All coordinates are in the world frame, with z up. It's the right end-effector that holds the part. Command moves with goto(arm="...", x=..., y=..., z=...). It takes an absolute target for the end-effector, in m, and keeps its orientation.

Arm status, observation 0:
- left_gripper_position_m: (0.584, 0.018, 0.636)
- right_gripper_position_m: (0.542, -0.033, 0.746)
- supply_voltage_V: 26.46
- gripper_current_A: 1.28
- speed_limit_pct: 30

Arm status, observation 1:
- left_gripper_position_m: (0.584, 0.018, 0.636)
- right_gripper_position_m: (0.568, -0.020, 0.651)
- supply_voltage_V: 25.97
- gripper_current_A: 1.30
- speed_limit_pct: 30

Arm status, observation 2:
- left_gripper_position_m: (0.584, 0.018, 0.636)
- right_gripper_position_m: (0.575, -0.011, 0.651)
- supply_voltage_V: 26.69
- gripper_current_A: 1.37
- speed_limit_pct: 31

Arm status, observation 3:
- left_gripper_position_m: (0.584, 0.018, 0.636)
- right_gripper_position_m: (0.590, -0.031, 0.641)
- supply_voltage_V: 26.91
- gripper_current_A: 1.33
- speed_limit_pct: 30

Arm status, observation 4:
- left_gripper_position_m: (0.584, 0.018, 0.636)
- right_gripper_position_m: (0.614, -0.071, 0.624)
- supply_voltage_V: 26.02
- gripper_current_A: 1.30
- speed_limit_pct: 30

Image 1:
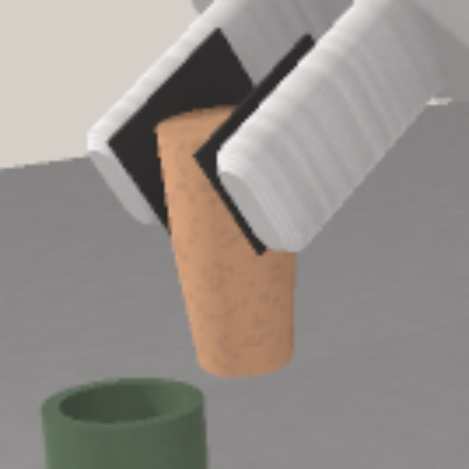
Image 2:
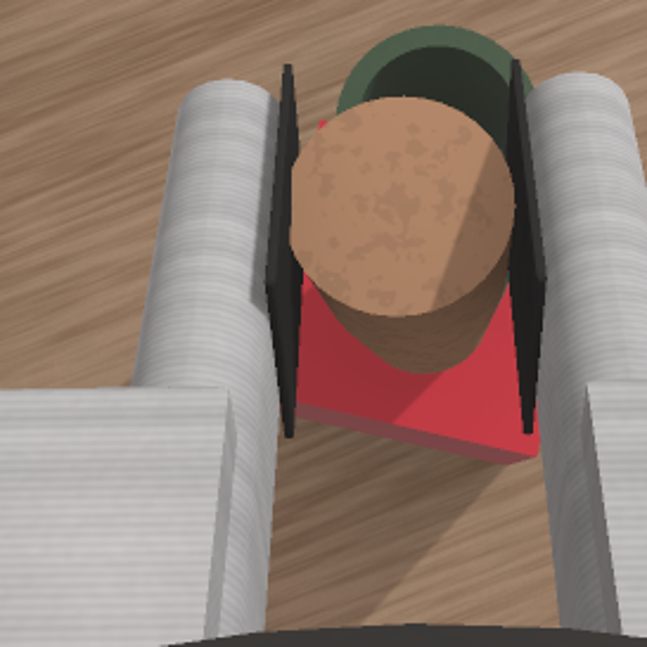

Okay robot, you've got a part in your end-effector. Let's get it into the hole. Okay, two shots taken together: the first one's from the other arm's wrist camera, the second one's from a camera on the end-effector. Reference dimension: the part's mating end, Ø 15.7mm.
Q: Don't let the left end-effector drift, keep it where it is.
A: goto(arm="left", x=0.584, y=0.018, z=0.636)
